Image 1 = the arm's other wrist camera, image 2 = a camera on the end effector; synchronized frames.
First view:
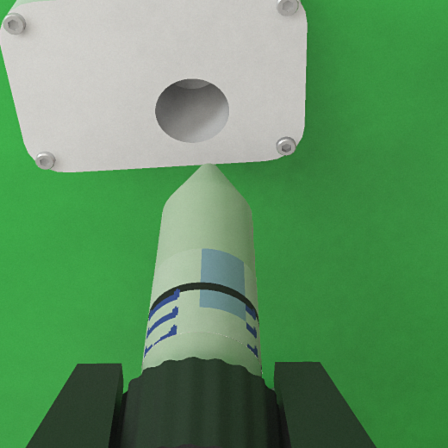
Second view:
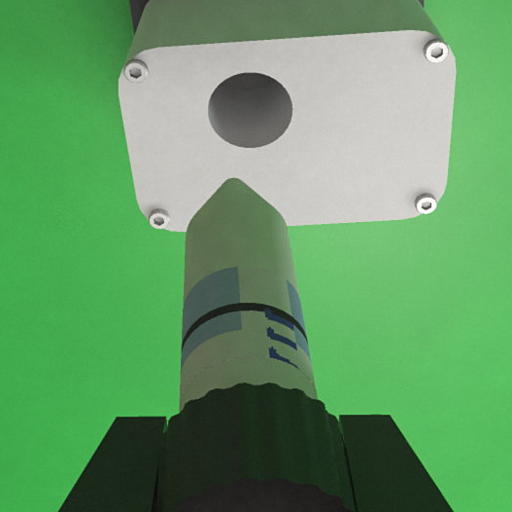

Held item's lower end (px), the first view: [208, 171]
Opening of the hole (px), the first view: [192, 111]
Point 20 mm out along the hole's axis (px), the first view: [192, 149]
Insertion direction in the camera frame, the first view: [0.01, -0.51, 0.86]
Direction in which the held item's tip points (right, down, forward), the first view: [0.06, -0.51, 0.86]
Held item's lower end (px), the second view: [233, 187]
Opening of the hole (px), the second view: [250, 111]
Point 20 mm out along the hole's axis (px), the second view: [251, 151]
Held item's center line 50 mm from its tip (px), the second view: [245, 364]
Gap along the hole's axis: 32.6 mm
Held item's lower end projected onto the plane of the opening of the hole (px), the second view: [234, 117]
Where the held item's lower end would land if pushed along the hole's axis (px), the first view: [205, 106]

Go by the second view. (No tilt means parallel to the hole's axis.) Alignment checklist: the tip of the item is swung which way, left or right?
left

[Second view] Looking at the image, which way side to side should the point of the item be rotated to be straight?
Right

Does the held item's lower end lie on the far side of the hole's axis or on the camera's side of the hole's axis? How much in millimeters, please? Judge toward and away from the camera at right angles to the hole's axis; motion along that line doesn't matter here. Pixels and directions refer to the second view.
Far side, 1.8 mm

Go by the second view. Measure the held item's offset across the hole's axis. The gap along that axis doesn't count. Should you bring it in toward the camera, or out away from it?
In toward the camera

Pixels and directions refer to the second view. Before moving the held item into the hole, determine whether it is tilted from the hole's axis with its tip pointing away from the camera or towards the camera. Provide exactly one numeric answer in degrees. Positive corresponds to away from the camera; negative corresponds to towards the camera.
0

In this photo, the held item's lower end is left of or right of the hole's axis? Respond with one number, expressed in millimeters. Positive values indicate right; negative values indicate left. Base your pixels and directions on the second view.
-3.9

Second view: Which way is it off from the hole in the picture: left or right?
Left
